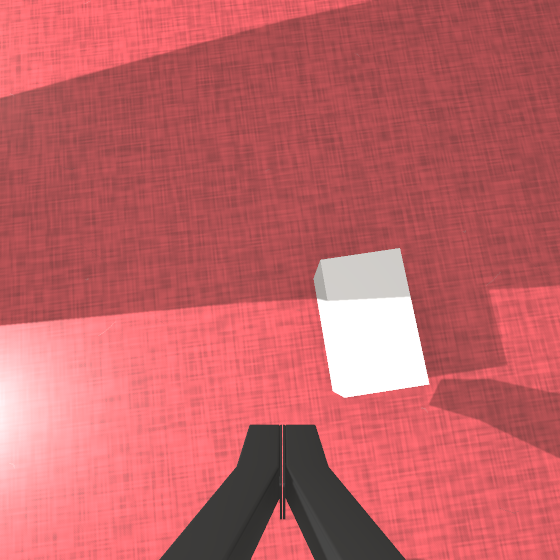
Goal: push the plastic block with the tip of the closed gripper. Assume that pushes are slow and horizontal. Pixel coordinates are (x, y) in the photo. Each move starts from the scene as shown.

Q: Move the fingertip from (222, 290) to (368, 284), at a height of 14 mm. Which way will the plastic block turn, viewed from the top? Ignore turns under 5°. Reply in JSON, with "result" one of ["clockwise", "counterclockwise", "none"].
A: {"result": "clockwise"}

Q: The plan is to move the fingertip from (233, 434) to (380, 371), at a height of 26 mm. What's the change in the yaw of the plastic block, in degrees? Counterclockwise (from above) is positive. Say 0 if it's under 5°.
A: 39

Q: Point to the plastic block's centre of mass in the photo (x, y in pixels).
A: (363, 324)

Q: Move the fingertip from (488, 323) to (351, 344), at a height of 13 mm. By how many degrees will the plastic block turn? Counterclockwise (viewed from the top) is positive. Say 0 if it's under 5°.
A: -58
